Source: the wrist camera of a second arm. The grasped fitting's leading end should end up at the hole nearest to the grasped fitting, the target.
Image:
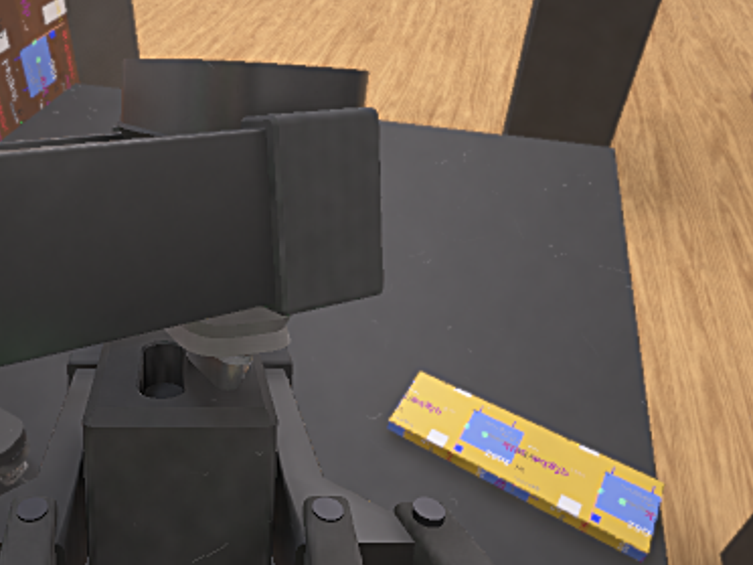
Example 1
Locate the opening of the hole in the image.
(162, 366)
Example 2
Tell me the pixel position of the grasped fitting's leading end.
(212, 371)
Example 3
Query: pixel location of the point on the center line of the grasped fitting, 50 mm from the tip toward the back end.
(233, 89)
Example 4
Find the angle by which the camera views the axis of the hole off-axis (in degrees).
64 deg
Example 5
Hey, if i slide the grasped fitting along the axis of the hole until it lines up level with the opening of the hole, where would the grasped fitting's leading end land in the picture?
(212, 372)
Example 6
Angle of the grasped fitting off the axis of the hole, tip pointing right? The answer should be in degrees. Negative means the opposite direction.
-3
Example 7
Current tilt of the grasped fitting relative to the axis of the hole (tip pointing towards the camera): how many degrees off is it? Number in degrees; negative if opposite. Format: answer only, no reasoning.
1
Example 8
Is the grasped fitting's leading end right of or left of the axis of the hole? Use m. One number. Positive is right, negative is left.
0.0091
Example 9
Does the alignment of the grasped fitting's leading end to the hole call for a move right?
no
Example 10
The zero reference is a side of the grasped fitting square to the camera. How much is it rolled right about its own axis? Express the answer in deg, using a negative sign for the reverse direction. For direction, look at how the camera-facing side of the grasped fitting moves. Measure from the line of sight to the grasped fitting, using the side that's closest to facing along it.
29
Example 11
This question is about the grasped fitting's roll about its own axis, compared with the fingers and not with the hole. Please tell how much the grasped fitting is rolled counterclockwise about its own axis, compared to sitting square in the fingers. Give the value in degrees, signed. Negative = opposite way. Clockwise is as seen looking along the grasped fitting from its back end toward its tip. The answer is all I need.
0
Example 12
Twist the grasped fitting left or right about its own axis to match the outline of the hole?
left
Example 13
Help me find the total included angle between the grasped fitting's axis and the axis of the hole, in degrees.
3 deg
